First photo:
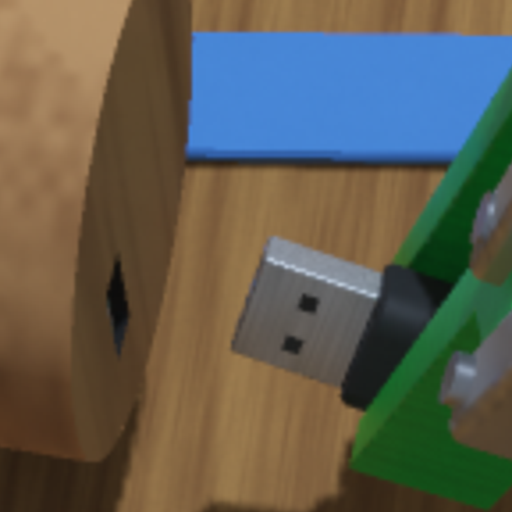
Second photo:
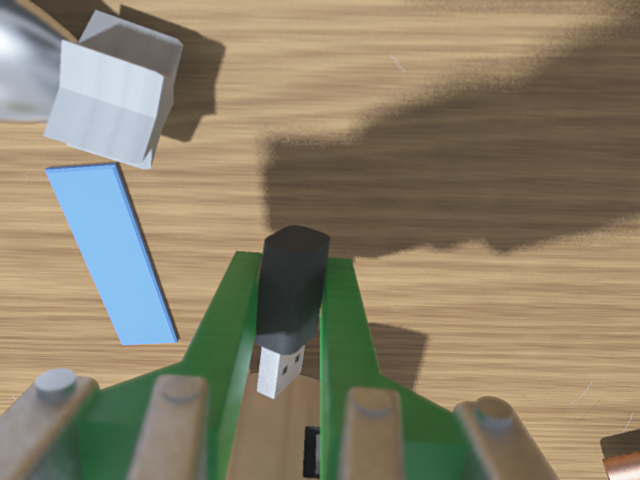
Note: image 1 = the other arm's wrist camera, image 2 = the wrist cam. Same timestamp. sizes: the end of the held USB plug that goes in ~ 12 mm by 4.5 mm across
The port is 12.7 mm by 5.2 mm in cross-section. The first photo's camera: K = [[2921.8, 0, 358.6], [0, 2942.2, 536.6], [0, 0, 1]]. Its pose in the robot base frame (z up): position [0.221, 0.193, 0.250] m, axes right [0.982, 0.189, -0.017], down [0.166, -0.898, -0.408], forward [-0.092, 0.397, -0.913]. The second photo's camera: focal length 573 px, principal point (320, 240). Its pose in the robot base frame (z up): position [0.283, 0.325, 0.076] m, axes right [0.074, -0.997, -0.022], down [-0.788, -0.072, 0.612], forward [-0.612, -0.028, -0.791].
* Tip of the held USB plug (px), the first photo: (249, 293)
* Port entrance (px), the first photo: (117, 306)
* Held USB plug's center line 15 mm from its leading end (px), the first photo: (391, 341)
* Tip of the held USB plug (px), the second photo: (279, 381)
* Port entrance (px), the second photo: (315, 451)
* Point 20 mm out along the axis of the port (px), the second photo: (322, 394)
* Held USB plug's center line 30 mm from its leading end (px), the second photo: (295, 260)
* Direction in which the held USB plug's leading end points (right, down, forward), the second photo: [-0.13, 0.91, 0.39]
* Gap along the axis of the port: 10 mm
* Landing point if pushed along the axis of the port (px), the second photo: (278, 410)
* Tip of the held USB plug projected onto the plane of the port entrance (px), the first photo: (147, 276)

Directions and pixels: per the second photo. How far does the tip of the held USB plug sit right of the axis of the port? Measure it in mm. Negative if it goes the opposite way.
-9

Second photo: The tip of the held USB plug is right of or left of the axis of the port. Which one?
Left

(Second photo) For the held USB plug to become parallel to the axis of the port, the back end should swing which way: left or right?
Left

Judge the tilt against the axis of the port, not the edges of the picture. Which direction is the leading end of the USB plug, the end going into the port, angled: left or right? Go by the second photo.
left

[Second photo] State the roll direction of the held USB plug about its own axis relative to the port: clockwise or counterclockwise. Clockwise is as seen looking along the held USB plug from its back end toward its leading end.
Clockwise

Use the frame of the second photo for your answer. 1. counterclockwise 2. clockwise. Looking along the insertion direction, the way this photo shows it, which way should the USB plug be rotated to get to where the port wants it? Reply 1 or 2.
1

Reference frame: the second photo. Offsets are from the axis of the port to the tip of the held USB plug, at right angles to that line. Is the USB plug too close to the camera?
No.

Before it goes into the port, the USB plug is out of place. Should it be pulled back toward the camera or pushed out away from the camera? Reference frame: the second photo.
Pulled back

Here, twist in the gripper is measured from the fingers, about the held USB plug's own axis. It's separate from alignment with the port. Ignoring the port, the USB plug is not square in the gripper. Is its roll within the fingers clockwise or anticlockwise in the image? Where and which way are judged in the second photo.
Clockwise

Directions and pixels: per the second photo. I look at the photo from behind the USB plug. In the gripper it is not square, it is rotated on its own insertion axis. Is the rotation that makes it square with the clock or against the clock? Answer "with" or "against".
against

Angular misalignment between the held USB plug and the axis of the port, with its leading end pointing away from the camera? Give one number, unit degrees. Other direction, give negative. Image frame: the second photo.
-14.5

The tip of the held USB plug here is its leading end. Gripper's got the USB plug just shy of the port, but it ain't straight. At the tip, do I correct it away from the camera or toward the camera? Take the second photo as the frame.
Away

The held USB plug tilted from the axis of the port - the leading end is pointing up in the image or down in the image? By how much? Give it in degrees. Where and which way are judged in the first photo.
Up, 9.5°
